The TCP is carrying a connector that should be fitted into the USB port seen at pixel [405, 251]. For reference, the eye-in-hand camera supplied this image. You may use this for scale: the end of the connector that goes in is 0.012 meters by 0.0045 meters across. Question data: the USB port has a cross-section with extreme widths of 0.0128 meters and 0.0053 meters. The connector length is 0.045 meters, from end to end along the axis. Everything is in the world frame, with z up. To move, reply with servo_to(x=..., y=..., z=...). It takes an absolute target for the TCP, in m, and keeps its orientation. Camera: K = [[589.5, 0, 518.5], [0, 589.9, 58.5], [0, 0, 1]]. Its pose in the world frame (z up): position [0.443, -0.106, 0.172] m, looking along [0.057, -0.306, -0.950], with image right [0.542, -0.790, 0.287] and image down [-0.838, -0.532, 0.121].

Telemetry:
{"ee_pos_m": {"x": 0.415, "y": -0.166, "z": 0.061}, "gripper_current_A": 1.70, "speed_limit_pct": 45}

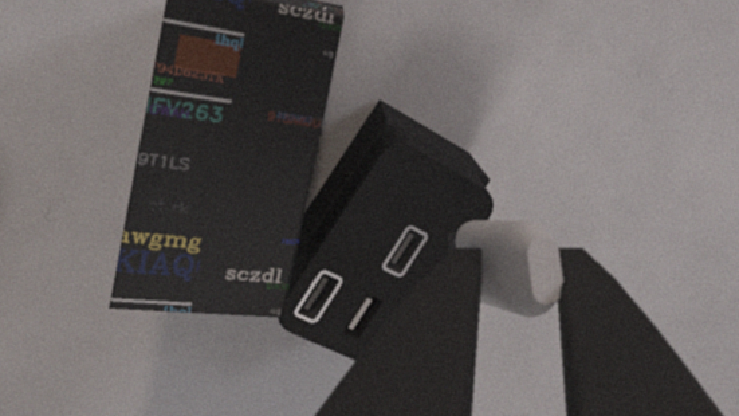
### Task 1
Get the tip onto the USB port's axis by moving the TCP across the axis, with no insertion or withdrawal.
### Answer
servo_to(x=0.403, y=-0.161, z=0.061)
